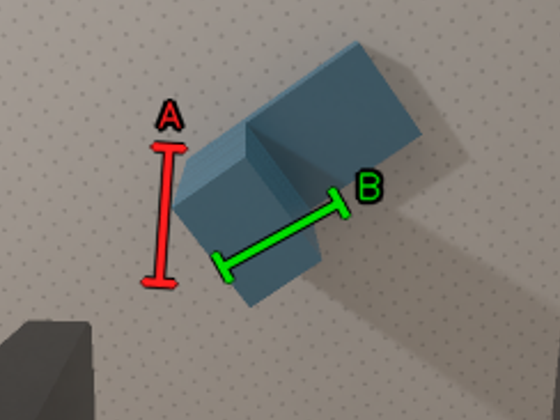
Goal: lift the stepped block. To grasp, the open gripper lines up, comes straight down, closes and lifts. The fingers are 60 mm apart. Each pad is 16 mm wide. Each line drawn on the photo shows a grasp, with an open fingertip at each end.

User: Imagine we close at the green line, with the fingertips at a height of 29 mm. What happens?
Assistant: It's held firmly, and lifts cleanly.
